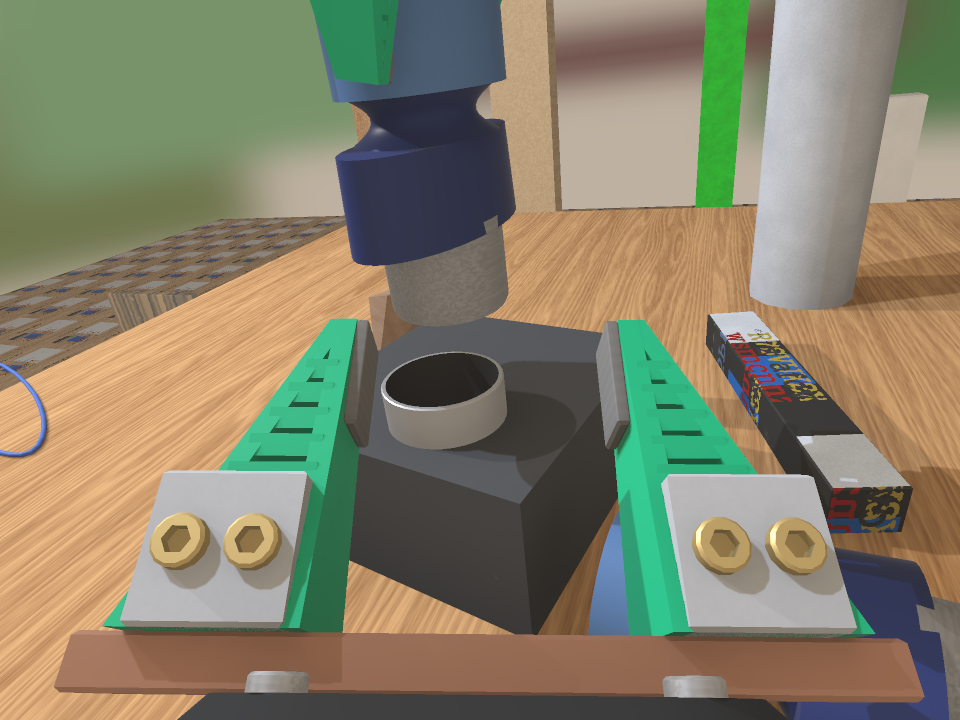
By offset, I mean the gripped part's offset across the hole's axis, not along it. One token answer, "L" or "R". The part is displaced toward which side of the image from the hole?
R
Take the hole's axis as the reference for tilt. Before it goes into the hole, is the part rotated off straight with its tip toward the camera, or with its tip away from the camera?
It's rotated with its tip away from the camera.
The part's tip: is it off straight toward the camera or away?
Away, by 2.1°.
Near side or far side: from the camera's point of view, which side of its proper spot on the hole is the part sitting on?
Near side
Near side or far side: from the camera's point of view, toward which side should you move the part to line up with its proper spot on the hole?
Far side
